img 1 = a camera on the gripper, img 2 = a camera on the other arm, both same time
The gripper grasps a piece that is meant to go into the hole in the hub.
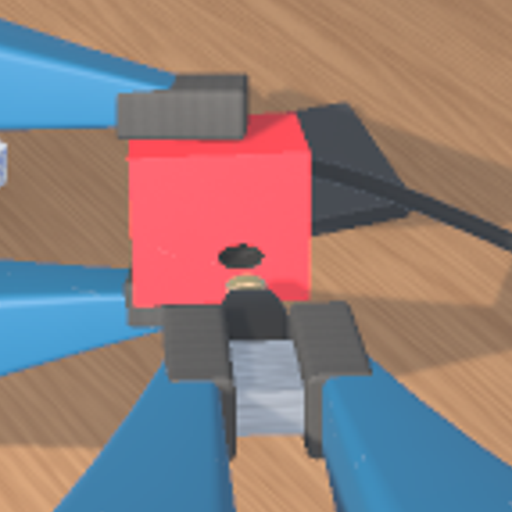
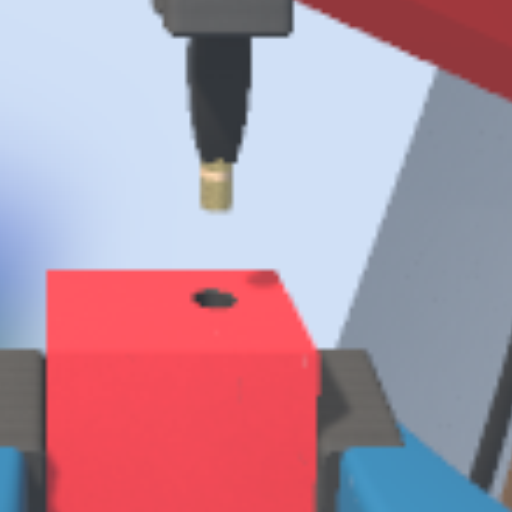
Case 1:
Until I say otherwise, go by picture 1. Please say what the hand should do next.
It's lined up and straight, so push it straight in.
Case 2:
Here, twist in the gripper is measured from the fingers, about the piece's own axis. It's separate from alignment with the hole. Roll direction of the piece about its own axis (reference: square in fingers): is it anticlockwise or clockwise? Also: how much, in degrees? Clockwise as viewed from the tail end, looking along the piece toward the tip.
0°
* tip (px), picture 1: (245, 283)
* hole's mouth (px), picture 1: (241, 257)
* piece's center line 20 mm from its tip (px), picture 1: (258, 350)
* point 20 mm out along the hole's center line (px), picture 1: (252, 317)
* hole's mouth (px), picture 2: (214, 298)
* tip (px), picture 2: (215, 206)
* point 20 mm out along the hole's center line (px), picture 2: (217, 97)
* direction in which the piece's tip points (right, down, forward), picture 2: [0.00, 0.99, 0.16]
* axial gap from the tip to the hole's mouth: 9 mm
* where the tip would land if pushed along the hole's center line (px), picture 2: (214, 298)
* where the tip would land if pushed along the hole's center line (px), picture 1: (240, 257)
